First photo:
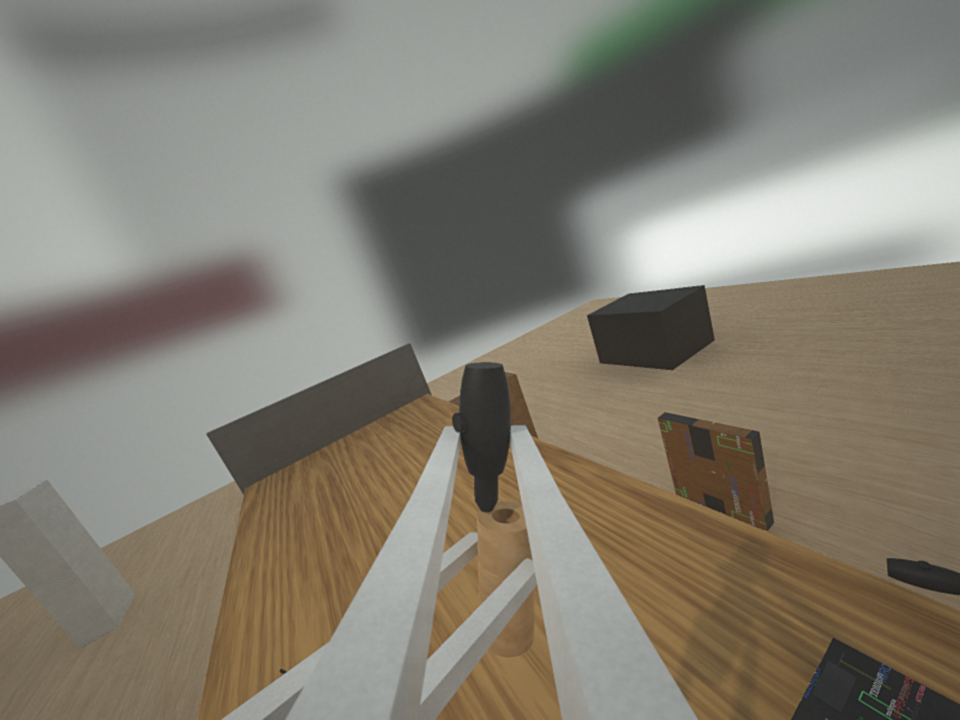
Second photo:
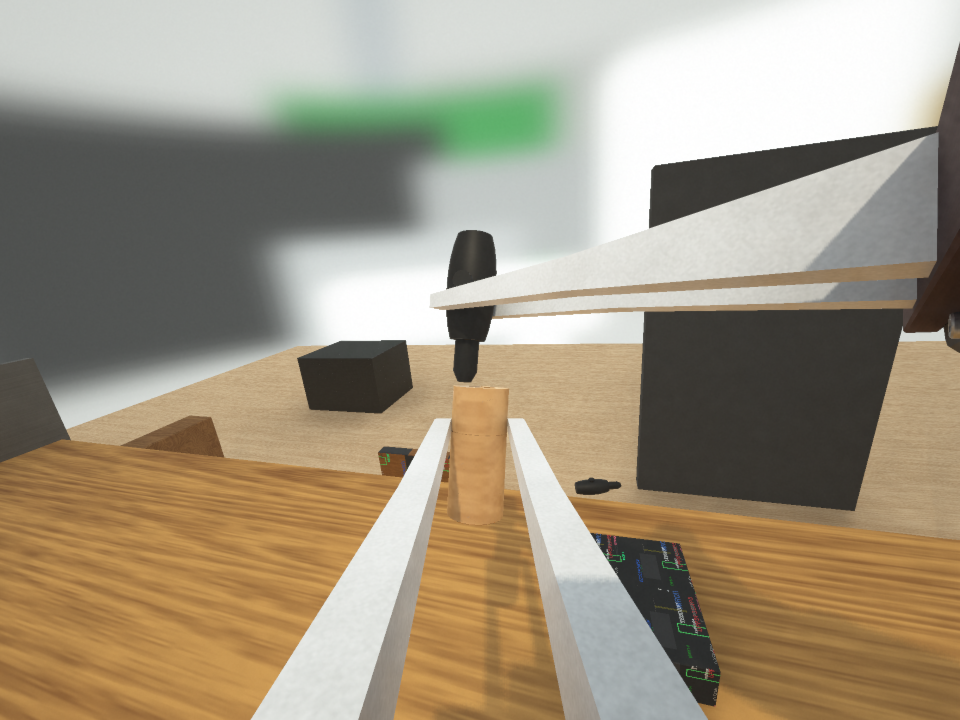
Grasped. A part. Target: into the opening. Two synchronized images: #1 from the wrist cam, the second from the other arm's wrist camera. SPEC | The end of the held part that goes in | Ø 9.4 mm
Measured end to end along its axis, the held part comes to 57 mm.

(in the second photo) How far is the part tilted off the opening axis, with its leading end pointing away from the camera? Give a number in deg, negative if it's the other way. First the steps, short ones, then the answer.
If it were straight, the part would be seen about 89° from end-on
It's seen about 87° from end-on
Its tail end leans 89 - 87 = 2° toward the camera, so its leading end points away from the camera
Answer: 2
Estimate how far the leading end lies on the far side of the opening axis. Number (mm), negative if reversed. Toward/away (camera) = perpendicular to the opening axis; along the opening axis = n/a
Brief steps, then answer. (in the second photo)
The second photo: leading end at (464, 381), opening at (481, 387)
The first photo: leading end at (486, 508), opening at (505, 515)
Let g be the gap along the axis, d the offset away from the second photo's camera, and s the offset to the right in the second photo
s ≈ -6.7 mm
In the second photo it looks 1.7 mm out along the axis: 1.0 g + 0.03 d = 1.7
In the first photo it looks -7.4 mm across the axis (right is positive): 0.63 d + 0.77 s = -7.4
Solving: g = 1.8 mm, d = -3.6 mm
Answer: -3.6
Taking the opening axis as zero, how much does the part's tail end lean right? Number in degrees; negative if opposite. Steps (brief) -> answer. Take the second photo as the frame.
Leading end at (464, 381)
50 mm back along its center line: (473, 253)
If it were straight, that would be at (470, 254)
The difference has a component of 3.1 px right
At about 2.57 px/mm, that's 3.1 / 2.57 = 1.2 mm
Its tail end leans asin(1.2 / 50) = 1° that way, so its leading end points left
Answer: 1
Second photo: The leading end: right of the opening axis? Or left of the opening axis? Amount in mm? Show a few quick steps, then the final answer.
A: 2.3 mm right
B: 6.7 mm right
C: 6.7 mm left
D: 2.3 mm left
Leading end at (464, 381), opening at (481, 387)
Gap along the axis ≈ 1.8 mm
Pushed straight in, it lands at (464, 386)
Its miss has a component of 17.2 px left
Scale that way ≈ 2.55 px/mm
Offset = 17.2 / 2.55 = 6.7 mm
Answer: C
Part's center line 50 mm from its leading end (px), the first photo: (484, 382)
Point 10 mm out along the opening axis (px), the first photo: (505, 490)
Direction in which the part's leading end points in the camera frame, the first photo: [0.02, 0.99, 0.16]
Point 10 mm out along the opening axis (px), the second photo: (482, 361)
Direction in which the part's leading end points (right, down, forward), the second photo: [-0.07, 1.00, 0.00]
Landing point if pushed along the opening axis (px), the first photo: (486, 513)
